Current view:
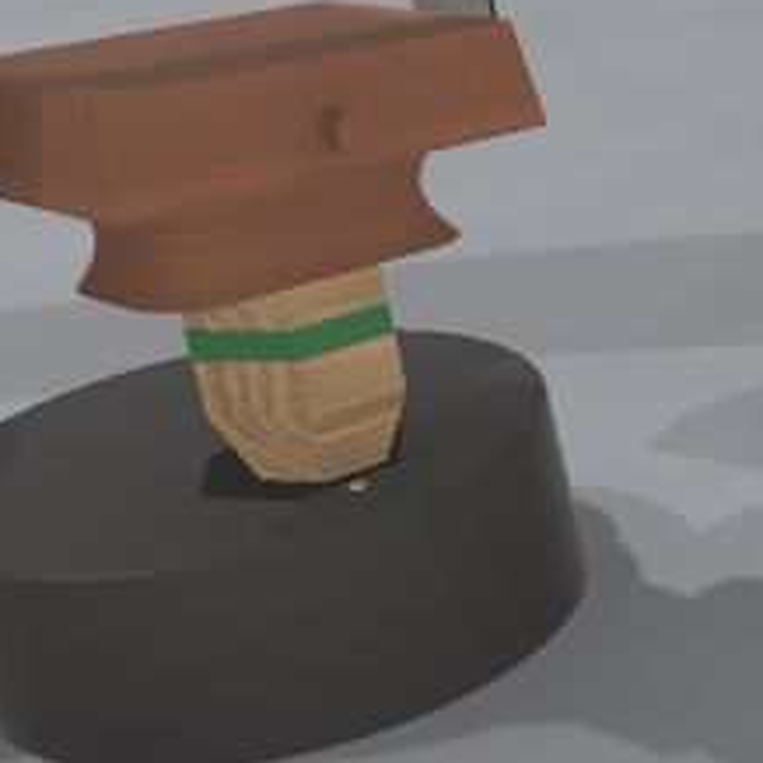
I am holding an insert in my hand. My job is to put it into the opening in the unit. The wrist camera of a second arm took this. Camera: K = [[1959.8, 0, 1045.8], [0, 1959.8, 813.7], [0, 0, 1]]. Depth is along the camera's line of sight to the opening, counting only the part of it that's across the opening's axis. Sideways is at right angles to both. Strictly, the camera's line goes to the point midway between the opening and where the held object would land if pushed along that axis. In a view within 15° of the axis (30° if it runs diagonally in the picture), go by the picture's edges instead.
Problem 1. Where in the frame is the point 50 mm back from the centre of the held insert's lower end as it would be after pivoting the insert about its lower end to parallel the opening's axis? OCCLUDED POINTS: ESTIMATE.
(201, 65)
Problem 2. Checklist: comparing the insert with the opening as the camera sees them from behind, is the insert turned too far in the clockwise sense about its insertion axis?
No
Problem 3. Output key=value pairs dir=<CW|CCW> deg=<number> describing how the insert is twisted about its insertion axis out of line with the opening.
dir=CCW deg=7
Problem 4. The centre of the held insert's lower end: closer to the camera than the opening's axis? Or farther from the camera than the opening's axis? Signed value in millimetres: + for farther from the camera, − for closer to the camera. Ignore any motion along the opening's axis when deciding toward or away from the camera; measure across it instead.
-5.1
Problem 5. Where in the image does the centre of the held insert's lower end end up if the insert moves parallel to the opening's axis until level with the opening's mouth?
(325, 467)
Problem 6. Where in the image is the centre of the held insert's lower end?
(322, 458)
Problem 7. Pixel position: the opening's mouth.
(303, 458)
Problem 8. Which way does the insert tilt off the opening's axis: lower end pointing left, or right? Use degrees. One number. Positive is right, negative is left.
-3
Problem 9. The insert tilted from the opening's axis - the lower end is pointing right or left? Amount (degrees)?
left, 3 deg
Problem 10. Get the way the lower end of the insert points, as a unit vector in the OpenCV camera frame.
[0.04, 0.86, 0.51]
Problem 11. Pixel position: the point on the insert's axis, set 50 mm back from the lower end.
(226, 60)
